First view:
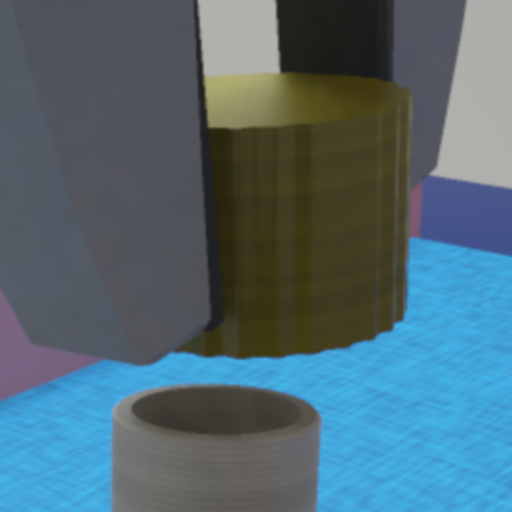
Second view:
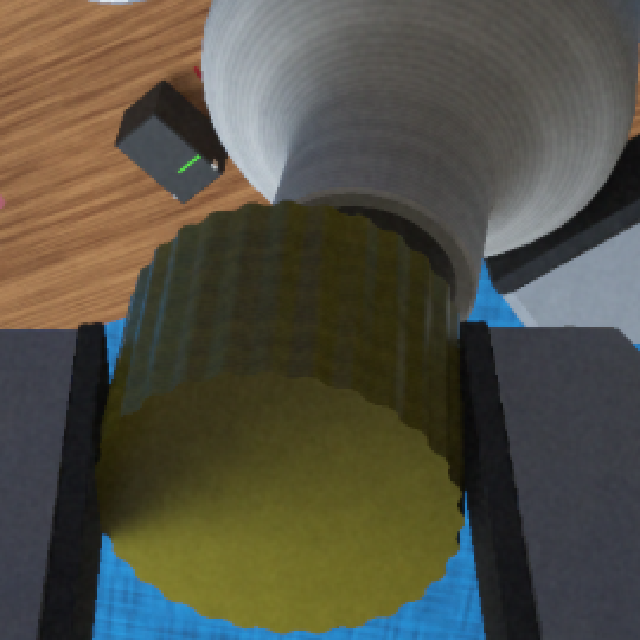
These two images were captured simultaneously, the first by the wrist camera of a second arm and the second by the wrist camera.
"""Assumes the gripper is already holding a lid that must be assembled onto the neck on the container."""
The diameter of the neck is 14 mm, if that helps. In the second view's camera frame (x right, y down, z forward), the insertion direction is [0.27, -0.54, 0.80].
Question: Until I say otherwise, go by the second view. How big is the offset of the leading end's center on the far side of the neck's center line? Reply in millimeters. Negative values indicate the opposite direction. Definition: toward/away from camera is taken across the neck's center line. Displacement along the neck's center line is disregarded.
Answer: 0.0
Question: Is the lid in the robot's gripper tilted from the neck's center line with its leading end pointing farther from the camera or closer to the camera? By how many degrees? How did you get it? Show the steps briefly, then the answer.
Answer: Leading end at (293, 332)
10 mm back along its center line: (280, 454)
If it were straight, that would be at (259, 454)
The difference has a component of 4.6 px closer to the camera
At about 12.21 px/mm, that's 4.6 / 12.21 = 0.4 mm
Its rear end leans asin(0.4 / 10) = 2° that way, so its leading end points farther from the camera
=> farther, 2°
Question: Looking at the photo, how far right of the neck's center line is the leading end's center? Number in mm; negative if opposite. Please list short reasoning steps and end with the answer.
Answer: Leading end at (293, 332), neck at (365, 277)
Gap along the axis ≈ 6.5 mm
Pushed straight on, it lands at (312, 262)
Its miss has a component of 54.5 px left
Scale that way ≈ 15.98 px/mm
Offset = 54.5 / 15.98 = 3.4 mm
=> -3.4
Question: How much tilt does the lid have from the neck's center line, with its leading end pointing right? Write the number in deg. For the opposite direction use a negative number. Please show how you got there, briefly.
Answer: Leading end at (293, 332)
10 mm back along its center line: (280, 454)
If it were straight, that would be at (259, 454)
The difference has a component of 20.6 px right
At about 18.12 px/mm, that's 20.6 / 18.12 = 1.1 mm
Its rear end leans asin(1.1 / 10) = 6° that way, so its leading end points left
=> -6
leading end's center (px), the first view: (254, 307)
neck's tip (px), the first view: (216, 409)
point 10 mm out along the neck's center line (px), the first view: (220, 261)
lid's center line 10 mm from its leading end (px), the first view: (252, 160)
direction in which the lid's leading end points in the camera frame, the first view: [0.05, 0.93, 0.36]
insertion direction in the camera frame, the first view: [-0.01, 0.97, 0.26]
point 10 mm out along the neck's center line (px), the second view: (338, 389)
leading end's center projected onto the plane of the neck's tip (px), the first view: (251, 400)
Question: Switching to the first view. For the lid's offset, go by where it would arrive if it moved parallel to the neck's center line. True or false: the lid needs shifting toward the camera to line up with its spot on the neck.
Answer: True
